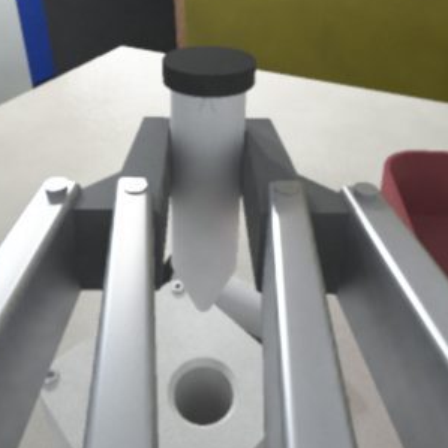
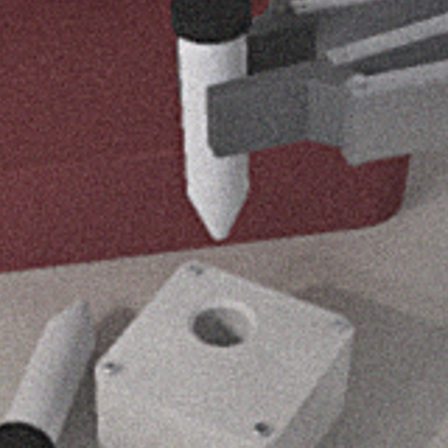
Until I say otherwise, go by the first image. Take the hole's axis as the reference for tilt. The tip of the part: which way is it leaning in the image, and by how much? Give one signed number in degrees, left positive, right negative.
3.0°
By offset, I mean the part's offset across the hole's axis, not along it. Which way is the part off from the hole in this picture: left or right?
right
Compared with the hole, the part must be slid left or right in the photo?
Left
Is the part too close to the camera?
No.
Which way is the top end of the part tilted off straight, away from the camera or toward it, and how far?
Away from the camera, 2.8 degrees
